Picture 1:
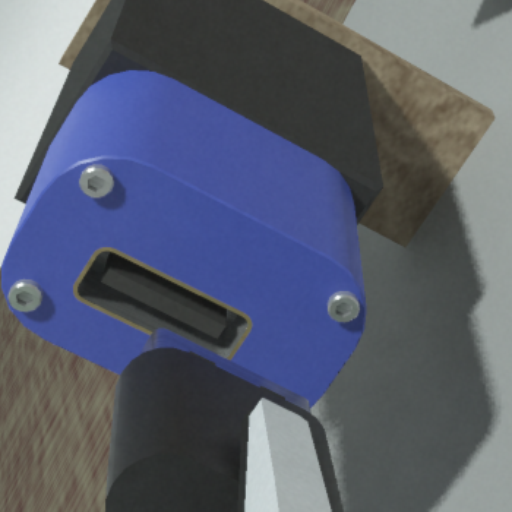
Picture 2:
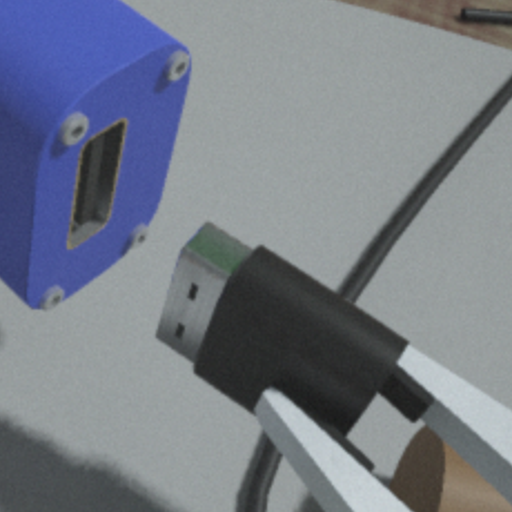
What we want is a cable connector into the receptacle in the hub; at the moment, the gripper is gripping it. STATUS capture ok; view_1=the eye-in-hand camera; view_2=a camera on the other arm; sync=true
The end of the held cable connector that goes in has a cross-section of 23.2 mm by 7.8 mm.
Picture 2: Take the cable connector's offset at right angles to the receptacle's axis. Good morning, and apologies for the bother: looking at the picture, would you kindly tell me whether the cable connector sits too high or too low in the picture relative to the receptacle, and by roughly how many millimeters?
Too low, by 2 mm
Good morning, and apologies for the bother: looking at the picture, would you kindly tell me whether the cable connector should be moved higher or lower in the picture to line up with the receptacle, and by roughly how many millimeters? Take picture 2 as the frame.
Higher, by 2 mm
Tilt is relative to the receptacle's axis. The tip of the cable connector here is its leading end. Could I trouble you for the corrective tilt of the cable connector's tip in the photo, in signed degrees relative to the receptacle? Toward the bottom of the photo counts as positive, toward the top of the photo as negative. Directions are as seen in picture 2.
-8°
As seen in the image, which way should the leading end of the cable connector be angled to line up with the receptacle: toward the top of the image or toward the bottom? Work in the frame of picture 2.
top
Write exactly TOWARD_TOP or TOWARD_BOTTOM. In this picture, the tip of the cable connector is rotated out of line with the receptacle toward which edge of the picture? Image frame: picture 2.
TOWARD_BOTTOM
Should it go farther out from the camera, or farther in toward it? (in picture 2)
Farther in toward the camera, 9 mm.
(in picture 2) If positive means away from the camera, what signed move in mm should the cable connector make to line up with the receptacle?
-9 mm
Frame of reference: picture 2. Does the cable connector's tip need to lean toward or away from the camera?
It needs to lean away from the camera.
